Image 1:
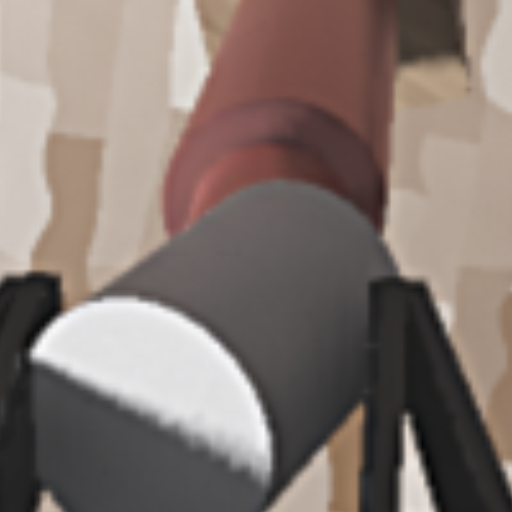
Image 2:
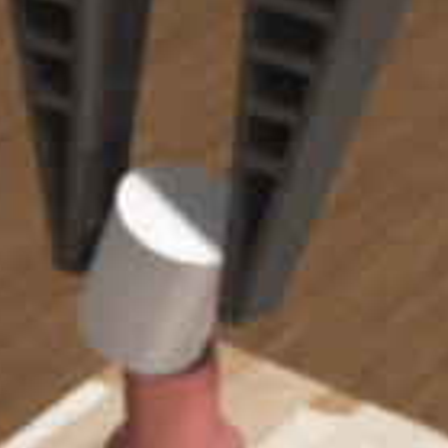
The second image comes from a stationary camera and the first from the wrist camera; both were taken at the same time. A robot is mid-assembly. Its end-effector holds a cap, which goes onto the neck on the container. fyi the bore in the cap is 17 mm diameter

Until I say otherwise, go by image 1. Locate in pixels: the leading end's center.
x=298, y=293
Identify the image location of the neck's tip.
x=254, y=289
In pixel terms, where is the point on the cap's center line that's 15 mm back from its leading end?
x=220, y=364
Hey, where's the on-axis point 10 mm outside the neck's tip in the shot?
x=242, y=338
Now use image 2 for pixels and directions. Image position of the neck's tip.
x=169, y=348
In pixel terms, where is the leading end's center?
x=140, y=326
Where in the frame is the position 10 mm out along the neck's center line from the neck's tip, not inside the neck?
x=166, y=299
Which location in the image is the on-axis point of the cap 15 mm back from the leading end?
x=164, y=265
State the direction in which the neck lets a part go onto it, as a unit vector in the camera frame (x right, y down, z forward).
[-0.04, 0.79, 0.61]
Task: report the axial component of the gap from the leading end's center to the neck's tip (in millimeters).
4.0
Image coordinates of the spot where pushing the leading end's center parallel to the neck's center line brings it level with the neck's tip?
x=141, y=345
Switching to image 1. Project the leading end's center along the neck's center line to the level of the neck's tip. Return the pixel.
x=301, y=275
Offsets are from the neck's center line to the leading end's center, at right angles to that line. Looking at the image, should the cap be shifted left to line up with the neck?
Yes
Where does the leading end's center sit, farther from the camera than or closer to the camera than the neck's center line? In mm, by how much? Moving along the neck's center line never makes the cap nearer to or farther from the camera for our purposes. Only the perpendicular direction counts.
2.3 mm closer
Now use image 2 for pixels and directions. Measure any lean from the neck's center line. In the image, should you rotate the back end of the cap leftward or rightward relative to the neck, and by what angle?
Leftward, 17°
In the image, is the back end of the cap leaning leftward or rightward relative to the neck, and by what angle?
Rightward, 17°
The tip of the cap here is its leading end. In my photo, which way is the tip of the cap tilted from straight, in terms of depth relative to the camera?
Away from the camera
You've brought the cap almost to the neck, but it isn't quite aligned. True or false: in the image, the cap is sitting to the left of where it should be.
True
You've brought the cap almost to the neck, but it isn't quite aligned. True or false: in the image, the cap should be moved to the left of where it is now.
False
